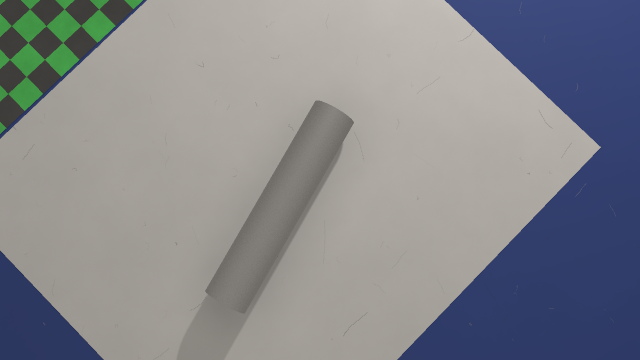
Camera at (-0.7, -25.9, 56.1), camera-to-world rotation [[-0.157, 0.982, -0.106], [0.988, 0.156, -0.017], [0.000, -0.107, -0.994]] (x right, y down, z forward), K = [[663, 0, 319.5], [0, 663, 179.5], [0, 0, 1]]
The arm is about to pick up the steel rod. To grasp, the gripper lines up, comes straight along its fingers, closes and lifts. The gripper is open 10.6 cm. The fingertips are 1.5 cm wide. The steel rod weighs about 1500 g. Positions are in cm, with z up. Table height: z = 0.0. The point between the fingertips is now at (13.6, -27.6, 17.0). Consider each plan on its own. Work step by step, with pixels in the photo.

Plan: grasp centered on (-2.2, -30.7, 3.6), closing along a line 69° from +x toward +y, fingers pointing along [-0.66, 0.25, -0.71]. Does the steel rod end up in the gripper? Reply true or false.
Open fingertips: (204, 190) and (320, 257)
Their height above the table: 3.6 cm
Way in: clear.
The fingers overlap it by 0.8 cm from their tips.
They meet a corner or a slope.
That's too steep for friction to hold.
Answer: false

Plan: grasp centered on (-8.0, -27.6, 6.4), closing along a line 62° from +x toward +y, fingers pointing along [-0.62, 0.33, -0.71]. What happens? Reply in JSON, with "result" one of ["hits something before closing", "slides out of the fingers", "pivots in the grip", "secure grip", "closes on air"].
Open fingertips: (257, 111) and (368, 194)
Their height above the table: 6.4 cm
Way in: clear.
Between the pads: nothing. They close 3.1 cm to the side of it.
Answer: {"result": "closes on air"}
